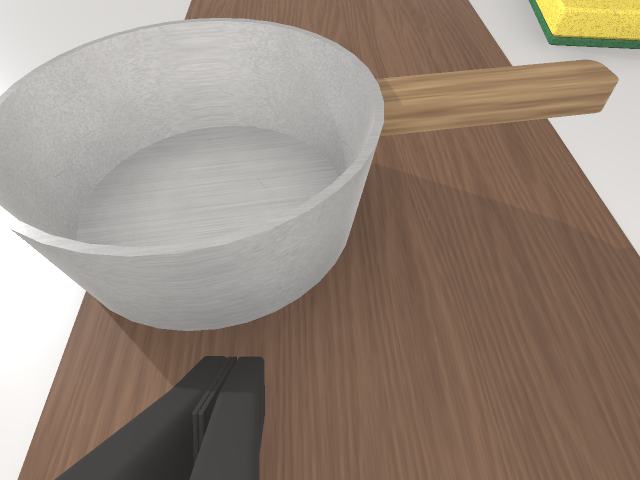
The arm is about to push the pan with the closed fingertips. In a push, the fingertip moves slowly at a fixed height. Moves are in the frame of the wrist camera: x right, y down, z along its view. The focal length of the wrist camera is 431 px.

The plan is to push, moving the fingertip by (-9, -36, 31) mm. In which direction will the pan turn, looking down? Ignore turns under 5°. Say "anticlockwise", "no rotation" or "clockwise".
no rotation

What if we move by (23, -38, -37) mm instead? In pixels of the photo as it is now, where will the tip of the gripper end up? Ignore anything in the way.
(296, 287)

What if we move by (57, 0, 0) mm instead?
(403, 388)

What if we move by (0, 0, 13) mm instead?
(240, 375)
